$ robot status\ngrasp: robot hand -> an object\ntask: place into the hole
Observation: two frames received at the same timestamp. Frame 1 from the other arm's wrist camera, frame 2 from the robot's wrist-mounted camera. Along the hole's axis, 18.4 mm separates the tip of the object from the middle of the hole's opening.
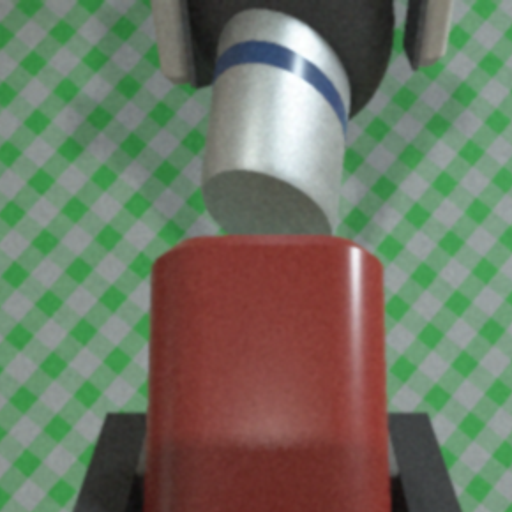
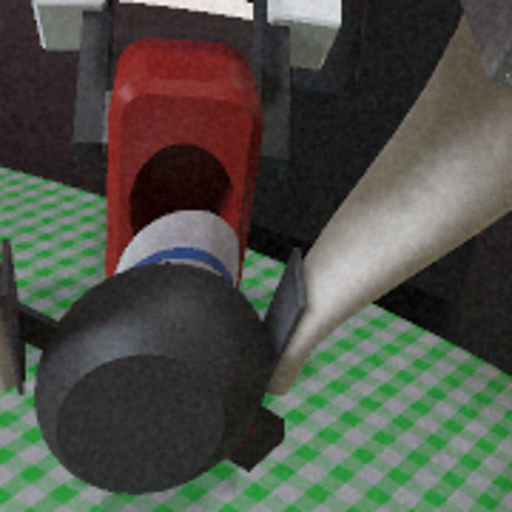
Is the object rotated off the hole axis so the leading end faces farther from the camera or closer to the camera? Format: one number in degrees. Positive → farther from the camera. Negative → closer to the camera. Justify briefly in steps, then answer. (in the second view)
If it were straight, the object would be seen about 31° from end-on
It's seen about 30° from end-on
Its rear end leans 31 - 30 = 1° closer to the camera, so its leading end points farther from the camera
So: 1
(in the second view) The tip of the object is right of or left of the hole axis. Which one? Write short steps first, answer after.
Leading end at (176, 269), hole at (181, 209)
Gap along the axis ≈ 18.4 mm
Pushed straight in, it lands at (176, 225)
Its miss has a component of 5.4 px left
Scale that way ≈ 5.0 px/mm
Offset = 5.4 / 5.0 = 1.1 mm
So: Left
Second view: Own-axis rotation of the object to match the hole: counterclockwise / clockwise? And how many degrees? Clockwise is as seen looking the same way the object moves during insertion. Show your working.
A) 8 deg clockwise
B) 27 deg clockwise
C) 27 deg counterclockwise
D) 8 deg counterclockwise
Across its leading end, its midline runs from (131, 243) to (219, 294)
Matched to the hole, that would run from (125, 262) to (227, 276)
So it's rolled about 27° clockwise
So: C
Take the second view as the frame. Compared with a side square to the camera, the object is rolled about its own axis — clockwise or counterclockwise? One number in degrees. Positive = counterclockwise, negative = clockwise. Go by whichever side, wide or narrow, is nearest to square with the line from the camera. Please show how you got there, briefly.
Across its leading end, its midline runs from (131, 243) to (219, 294)
Square to the camera, that would run from (126, 257) to (226, 281)
So it's rolled about 20° clockwise
So: -20
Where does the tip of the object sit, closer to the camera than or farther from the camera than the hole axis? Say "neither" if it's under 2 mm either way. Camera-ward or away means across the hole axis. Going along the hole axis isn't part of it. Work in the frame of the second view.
Farther
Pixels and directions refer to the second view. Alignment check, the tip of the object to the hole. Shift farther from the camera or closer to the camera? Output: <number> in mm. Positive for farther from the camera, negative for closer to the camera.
-3.7
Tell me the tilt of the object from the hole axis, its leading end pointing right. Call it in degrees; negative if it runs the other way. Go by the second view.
6
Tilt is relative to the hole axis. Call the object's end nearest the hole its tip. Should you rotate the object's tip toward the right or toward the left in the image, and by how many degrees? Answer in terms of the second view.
Toward the left, 6°
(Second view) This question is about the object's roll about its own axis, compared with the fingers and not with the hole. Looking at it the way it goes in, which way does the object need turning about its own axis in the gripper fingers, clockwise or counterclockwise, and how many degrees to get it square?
27° counterclockwise
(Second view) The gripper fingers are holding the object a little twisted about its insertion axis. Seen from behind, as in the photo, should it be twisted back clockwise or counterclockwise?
Counterclockwise
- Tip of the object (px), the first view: (269, 219)
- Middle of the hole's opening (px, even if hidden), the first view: (264, 316)
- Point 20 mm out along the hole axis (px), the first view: (264, 197)
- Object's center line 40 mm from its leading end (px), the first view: (295, 2)
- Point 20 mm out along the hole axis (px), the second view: (182, 256)
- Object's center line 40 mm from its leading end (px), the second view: (145, 395)
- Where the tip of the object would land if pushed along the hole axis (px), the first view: (269, 325)
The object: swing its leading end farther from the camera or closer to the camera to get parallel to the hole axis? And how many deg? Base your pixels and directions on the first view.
Closer, 1 deg
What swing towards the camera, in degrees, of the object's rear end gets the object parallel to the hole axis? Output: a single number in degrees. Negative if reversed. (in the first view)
-1
